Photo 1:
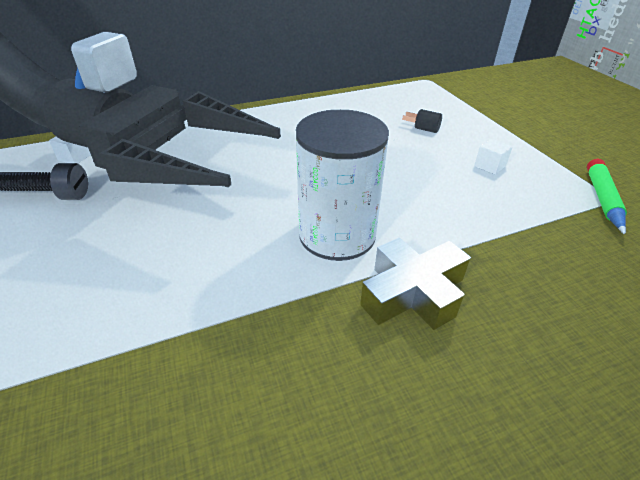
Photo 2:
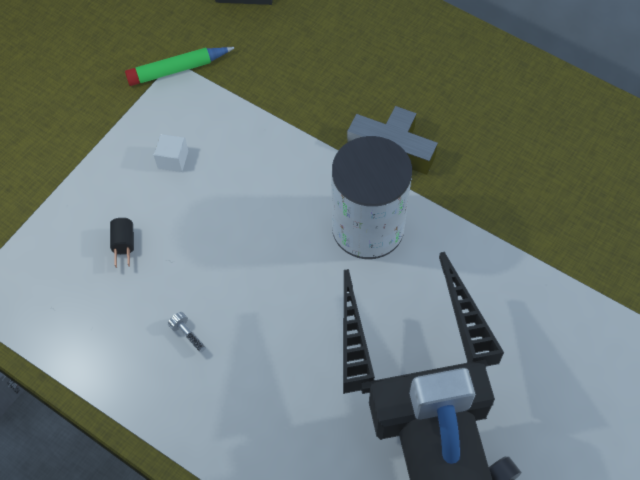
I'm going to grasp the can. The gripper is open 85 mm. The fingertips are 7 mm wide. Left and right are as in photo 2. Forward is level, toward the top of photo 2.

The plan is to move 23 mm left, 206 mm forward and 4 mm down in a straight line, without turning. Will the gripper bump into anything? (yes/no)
yes
